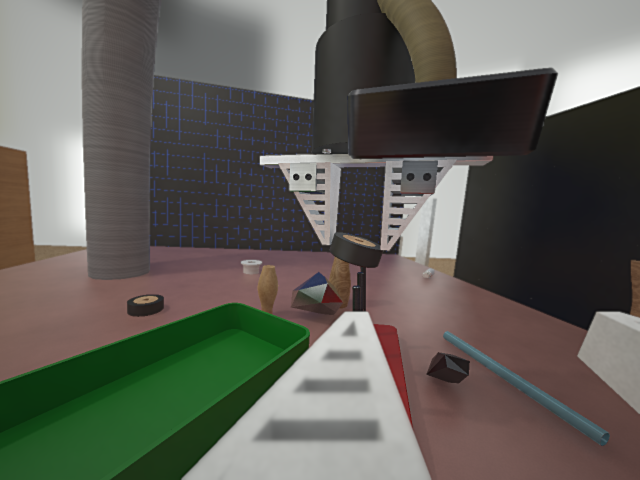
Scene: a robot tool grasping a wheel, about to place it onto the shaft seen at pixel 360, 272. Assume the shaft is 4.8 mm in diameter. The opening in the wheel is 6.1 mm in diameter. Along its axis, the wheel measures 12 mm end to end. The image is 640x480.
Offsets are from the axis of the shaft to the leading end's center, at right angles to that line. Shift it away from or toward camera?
Away

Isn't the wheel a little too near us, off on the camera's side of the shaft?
Yes

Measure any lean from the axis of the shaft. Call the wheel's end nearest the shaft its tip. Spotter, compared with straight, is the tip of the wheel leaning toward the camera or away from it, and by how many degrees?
Away from the camera, 3°

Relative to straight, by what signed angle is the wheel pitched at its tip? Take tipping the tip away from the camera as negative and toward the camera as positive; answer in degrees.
-3°

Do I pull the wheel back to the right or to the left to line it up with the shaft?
right

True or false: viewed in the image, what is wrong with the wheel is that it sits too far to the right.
False

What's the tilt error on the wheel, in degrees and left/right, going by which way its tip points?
18° left

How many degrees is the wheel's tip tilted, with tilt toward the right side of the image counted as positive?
-18°

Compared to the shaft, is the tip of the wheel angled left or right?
Left.
